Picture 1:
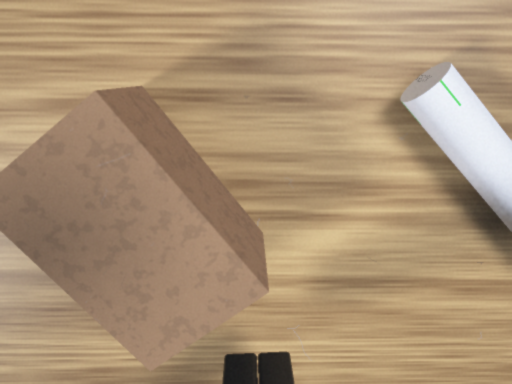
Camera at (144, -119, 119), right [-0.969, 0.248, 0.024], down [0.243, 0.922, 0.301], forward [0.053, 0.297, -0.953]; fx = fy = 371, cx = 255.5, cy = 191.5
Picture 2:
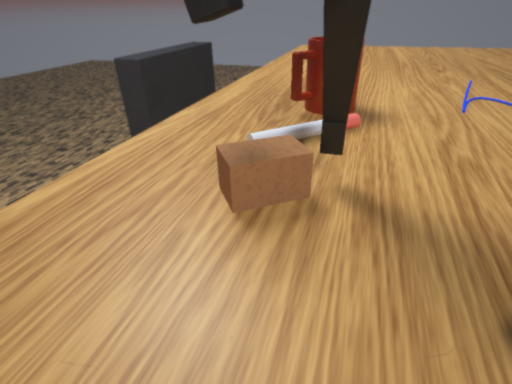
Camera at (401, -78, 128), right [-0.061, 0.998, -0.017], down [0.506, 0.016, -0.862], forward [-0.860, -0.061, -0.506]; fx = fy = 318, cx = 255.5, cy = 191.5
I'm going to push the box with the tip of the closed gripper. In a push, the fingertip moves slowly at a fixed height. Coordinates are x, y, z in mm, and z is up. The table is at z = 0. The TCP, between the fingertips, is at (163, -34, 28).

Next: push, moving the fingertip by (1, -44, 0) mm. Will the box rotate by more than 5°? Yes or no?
Yes
